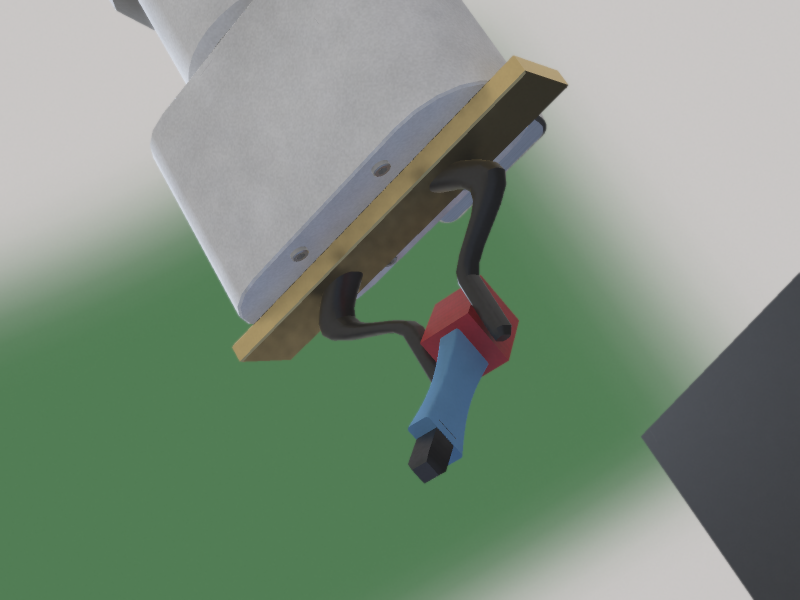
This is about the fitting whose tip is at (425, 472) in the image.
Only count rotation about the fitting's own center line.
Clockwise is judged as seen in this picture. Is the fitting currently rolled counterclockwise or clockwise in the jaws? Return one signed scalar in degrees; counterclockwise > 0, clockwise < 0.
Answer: -9
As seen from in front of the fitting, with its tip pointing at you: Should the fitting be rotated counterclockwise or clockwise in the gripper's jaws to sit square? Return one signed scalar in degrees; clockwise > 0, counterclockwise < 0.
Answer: -9
